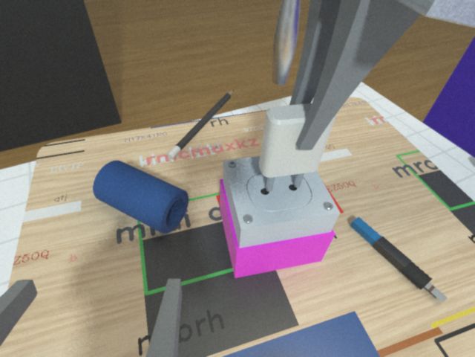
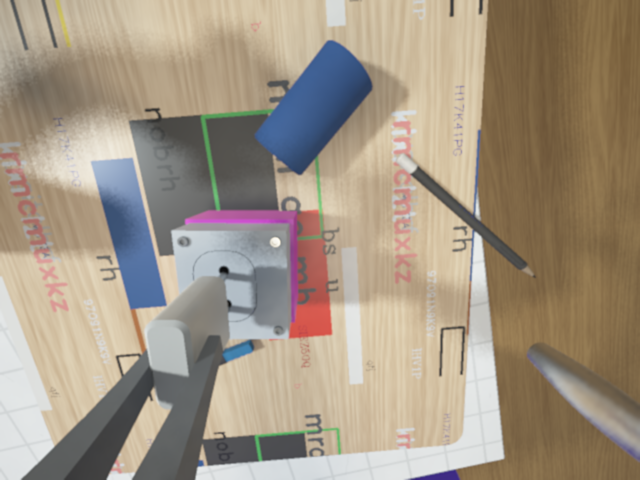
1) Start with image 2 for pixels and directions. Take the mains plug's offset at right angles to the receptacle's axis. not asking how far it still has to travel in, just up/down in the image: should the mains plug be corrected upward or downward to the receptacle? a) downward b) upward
b
